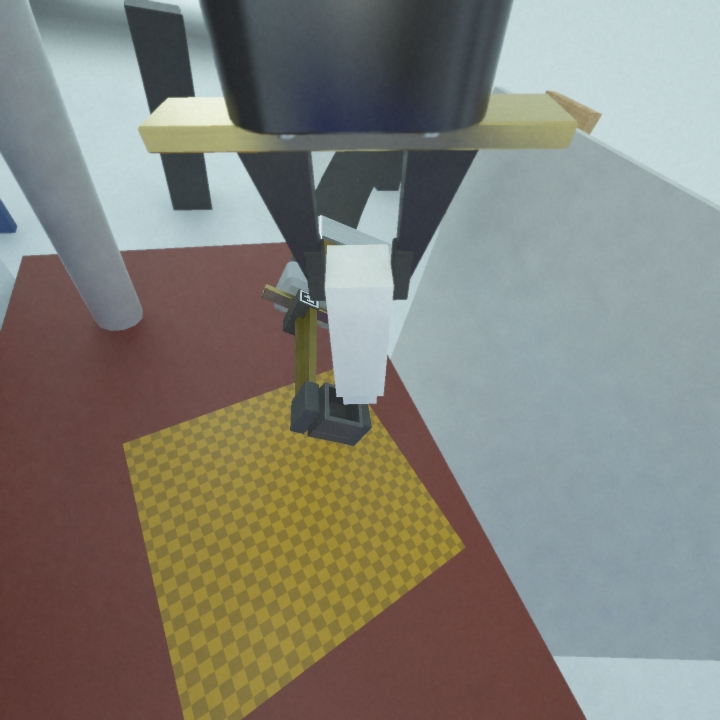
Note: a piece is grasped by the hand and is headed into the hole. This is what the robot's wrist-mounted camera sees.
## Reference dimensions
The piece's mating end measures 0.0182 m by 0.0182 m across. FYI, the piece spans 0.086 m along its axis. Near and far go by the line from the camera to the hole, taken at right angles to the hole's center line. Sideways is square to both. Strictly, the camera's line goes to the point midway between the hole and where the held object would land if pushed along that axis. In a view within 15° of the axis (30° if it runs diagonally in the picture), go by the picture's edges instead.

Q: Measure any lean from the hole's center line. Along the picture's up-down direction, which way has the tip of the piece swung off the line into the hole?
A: Downward
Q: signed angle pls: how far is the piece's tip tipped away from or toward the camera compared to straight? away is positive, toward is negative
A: +22°
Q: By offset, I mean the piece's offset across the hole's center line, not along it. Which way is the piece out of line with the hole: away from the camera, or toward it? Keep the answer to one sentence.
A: It is out of line away from the camera.
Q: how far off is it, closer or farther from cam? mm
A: farther, 5.9 mm
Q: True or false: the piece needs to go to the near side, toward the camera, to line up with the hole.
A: True
